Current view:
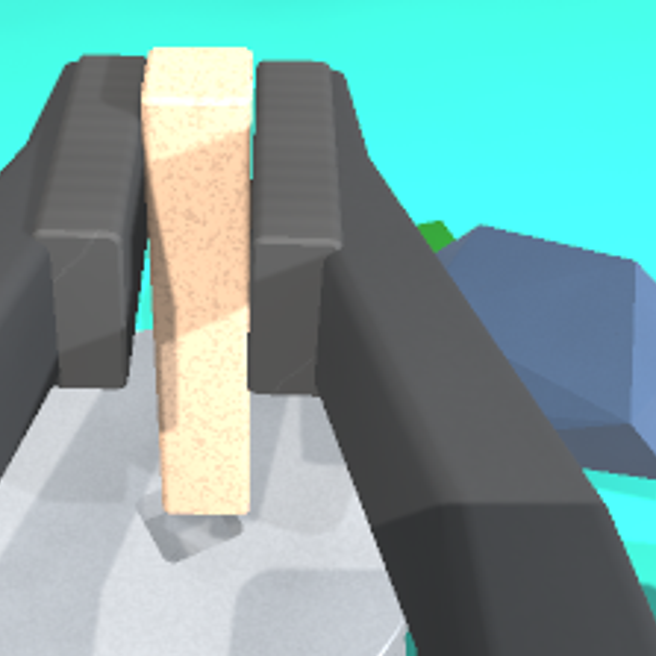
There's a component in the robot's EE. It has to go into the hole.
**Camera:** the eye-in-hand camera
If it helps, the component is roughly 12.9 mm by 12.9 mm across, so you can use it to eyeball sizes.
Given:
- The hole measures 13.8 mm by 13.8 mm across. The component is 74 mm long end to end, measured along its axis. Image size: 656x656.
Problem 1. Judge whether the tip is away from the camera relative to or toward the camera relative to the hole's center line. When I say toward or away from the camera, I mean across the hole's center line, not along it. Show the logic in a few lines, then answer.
Tip at [207, 481], hole at [188, 516]
Gap along the axis ≈ 11.4 mm
Pushed straight in, it lands at [207, 530]
Its miss has a component of 14.6 px toward the camera
Scale that way ≈ 5.23 px/mm
Offset = 14.6 / 5.23 = 2.8 mm
Answer: Toward
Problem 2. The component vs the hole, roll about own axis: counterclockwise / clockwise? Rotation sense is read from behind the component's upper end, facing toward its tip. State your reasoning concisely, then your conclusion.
Across its tip, its midline runs from [169, 480] to [245, 482]
Matched to the hole, that would run from [172, 496] to [241, 467]
So it's rolled about 29° clockwise
Answer: Clockwise
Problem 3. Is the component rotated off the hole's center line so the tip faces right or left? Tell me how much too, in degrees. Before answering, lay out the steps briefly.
Tip at [207, 481]
50 mm back along its center line: [201, 226]
If it were straight, that would be at [206, 223]
The difference has a component of 5.3 px left
At about 7.63 px/mm, that's 5.3 / 7.63 = 0.7 mm
Its upper end leans asin(0.7 / 50) = 1° that way, so its tip points right
Answer: Right, 1°
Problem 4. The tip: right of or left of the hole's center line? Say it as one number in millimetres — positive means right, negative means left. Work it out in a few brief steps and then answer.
Tip at [207, 481], hole at [188, 516]
Gap along the axis ≈ 11.4 mm
Pushed straight in, it lands at [207, 530]
Its miss has a component of 18.8 px right
Scale that way ≈ 6.3 px/mm
Offset = 18.8 / 6.3 = 3.0 mm
Answer: +3.0
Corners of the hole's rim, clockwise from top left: [131, 501], [207, 470], [247, 531], [167, 566]
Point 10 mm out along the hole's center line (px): [188, 473]
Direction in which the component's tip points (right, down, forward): [0.00, 0.84, 0.54]
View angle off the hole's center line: 39°
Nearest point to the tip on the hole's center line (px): [188, 467]
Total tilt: 1°
